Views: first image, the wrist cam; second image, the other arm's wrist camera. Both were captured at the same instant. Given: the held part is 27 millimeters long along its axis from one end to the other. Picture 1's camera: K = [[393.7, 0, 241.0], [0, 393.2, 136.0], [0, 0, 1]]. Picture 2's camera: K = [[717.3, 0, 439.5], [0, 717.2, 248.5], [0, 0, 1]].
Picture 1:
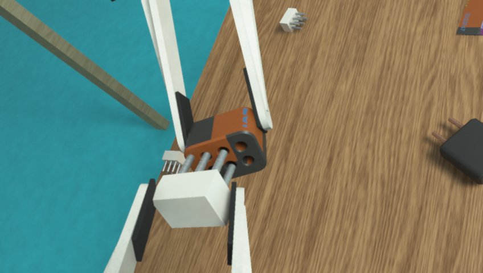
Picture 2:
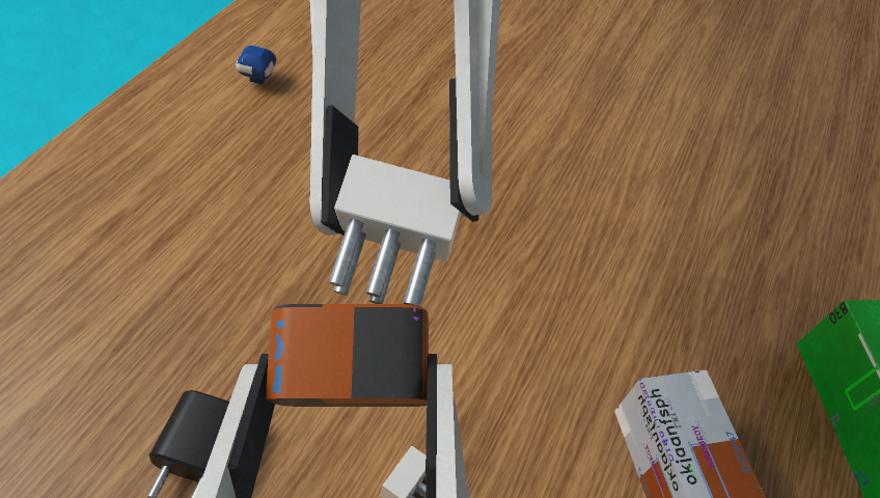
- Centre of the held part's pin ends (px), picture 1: (211, 161)
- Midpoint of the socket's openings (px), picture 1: (226, 158)
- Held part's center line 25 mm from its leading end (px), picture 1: (189, 208)
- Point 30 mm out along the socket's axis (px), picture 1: (221, 212)
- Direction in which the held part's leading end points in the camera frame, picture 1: [0.27, -0.65, 0.71]
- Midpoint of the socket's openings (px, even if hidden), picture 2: (349, 314)
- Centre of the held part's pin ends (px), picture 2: (374, 298)
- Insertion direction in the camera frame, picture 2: [0.00, 0.96, -0.28]
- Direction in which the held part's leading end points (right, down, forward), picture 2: [-0.26, 0.92, -0.28]
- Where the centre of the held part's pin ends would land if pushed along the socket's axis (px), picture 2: (374, 311)
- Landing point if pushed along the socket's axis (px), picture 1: (212, 157)

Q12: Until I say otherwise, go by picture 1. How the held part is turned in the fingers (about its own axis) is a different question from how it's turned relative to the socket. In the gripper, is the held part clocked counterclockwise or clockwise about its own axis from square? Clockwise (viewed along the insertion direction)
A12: Counterclockwise

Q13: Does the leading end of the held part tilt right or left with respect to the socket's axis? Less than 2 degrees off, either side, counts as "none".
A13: Right

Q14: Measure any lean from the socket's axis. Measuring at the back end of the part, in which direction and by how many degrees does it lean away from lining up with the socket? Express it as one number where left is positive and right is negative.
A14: +13°

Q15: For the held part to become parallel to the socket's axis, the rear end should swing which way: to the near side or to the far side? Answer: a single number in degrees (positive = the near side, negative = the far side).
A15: 8

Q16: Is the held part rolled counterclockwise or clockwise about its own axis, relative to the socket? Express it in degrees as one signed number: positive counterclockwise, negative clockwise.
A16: 2
